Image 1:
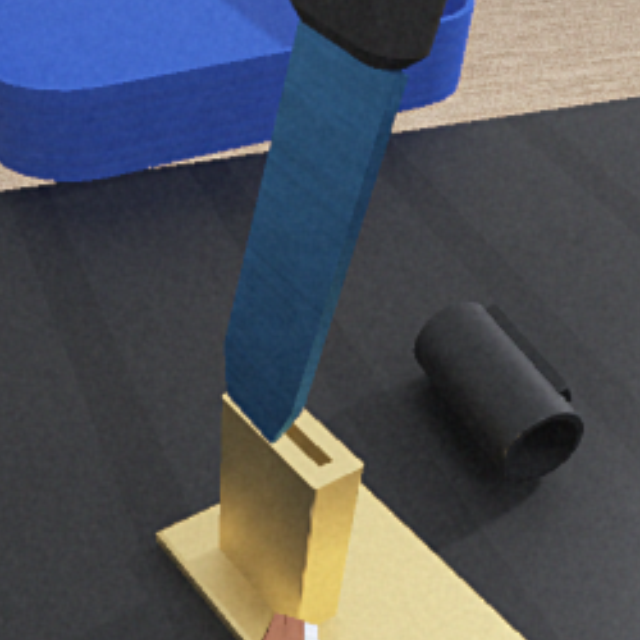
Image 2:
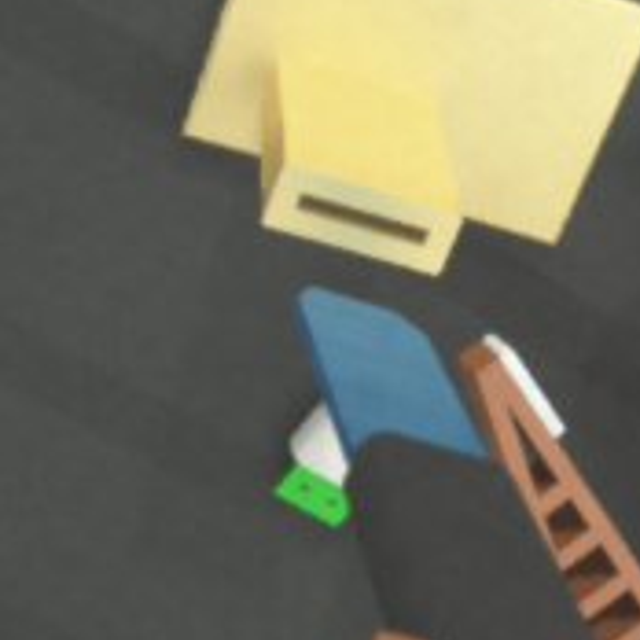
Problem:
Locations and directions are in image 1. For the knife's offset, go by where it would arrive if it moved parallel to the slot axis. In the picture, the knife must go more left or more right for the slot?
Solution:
More right
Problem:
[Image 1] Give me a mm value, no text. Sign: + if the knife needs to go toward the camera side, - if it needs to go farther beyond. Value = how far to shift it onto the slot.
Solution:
-6.6
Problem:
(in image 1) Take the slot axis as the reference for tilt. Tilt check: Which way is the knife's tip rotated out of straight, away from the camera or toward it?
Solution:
The tip is rotated 5° toward the camera.
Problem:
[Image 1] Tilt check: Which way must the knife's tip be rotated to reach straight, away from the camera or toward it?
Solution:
The tip must be rotated 5° away from the camera.
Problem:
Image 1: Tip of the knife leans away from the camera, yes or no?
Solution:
No
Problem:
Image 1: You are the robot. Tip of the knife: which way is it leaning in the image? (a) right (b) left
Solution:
b
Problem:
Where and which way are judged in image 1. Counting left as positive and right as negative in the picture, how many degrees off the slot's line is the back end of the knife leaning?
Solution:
-10°
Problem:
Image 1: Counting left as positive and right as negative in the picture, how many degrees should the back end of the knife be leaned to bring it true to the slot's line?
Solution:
10°
